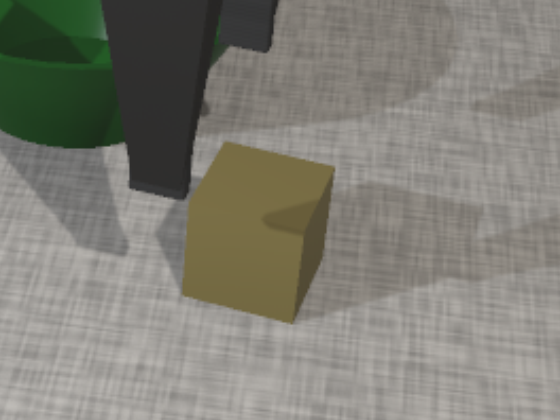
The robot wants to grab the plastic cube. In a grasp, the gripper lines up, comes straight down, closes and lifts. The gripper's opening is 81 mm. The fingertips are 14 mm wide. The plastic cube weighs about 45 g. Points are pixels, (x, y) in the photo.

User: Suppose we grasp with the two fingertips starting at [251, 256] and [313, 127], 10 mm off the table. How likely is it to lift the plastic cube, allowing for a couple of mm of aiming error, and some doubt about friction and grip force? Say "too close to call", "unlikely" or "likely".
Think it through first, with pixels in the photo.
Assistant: Way in: a finger hits the plastic cube at [233, 186].
Answer: unlikely
